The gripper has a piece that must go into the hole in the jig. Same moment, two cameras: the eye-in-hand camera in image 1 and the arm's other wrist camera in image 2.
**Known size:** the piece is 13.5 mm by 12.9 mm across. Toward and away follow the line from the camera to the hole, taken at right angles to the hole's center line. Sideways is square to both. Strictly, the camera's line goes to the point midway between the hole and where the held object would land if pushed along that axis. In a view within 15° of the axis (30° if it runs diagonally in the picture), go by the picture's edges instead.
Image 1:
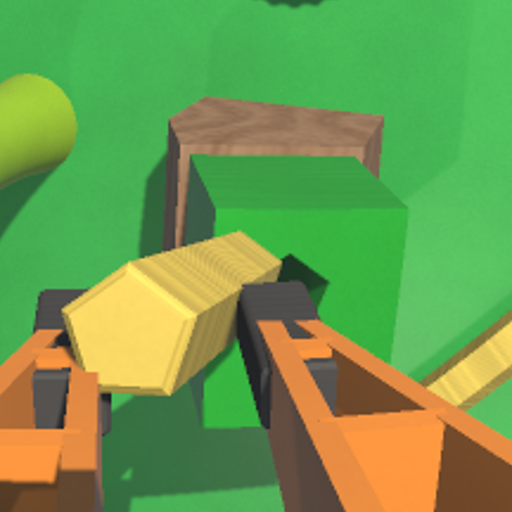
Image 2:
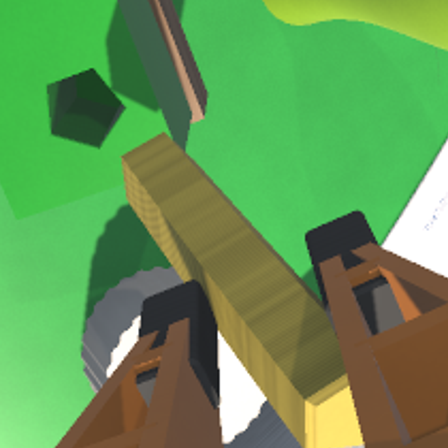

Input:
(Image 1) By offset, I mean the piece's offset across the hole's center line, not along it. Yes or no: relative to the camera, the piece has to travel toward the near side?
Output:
No
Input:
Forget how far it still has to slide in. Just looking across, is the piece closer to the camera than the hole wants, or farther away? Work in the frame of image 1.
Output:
closer
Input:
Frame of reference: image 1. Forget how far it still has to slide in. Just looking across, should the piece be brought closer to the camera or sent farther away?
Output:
farther away
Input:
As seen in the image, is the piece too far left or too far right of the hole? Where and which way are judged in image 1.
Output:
Too far left
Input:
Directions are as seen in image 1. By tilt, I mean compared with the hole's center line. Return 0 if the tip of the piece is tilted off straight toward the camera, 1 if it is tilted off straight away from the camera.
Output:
1
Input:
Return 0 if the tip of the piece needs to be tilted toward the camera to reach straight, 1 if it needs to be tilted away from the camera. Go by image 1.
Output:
0
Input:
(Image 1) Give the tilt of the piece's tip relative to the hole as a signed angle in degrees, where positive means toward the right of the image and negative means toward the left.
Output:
+10°
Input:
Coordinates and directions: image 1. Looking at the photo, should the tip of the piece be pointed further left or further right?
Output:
It should be pointed further left.
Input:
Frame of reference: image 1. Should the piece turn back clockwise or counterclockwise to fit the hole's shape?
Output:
clockwise
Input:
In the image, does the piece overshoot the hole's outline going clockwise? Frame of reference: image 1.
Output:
No.
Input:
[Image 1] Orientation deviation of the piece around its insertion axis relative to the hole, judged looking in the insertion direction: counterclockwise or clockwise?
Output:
counterclockwise
